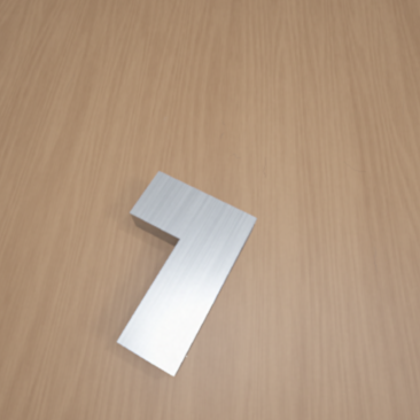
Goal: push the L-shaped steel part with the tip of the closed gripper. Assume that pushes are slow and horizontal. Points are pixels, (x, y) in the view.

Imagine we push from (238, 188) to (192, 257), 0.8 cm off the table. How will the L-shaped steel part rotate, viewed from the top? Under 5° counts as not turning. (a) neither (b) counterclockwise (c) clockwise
a
